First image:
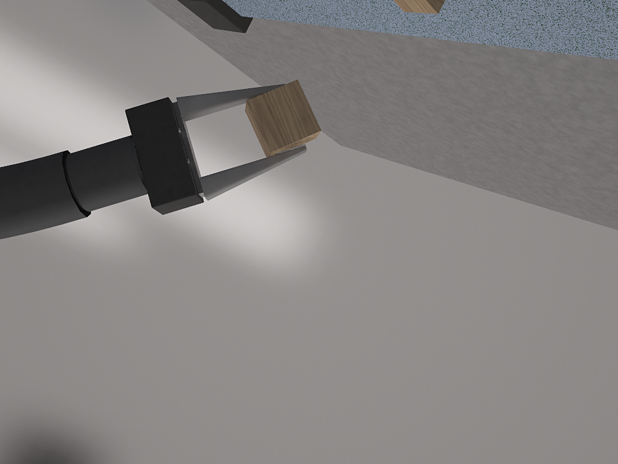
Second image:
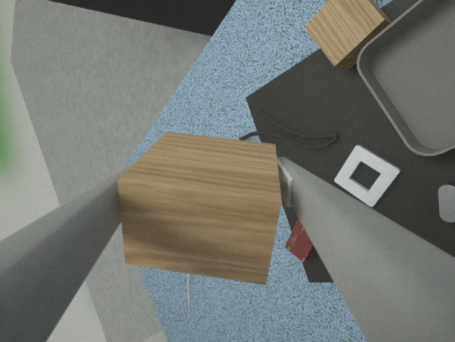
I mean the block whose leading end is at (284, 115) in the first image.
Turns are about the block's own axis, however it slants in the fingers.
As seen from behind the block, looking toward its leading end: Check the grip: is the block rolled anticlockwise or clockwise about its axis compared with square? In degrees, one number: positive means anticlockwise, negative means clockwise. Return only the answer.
-9
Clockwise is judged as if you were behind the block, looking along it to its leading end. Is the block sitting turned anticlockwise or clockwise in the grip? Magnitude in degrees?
9° clockwise
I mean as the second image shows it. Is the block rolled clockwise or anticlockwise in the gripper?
clockwise
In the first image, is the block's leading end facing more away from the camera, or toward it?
toward
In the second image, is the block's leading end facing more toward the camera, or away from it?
away
